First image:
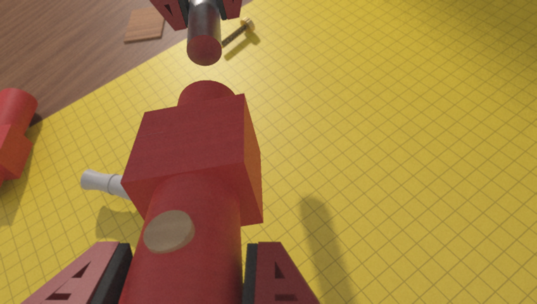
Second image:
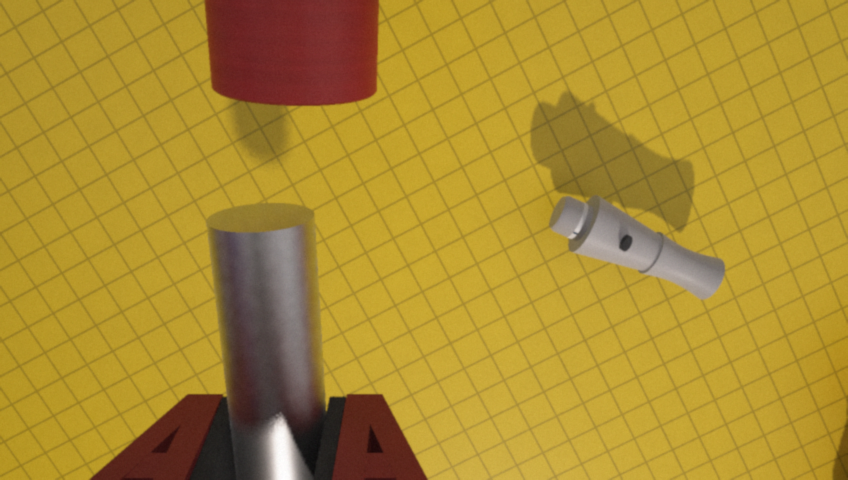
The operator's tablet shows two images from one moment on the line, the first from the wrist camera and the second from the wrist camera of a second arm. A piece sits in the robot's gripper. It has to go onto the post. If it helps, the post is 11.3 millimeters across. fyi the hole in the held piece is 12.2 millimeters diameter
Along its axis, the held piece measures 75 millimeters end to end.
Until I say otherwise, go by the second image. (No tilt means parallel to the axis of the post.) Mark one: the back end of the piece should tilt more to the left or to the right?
left
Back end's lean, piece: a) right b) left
a
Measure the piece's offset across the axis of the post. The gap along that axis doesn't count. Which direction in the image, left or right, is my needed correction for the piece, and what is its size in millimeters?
Left, 4.9 mm
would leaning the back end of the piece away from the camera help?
yes
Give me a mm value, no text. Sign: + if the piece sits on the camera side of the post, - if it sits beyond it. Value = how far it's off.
-11.6
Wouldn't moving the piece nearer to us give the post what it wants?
Yes
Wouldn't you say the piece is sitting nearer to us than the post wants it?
No
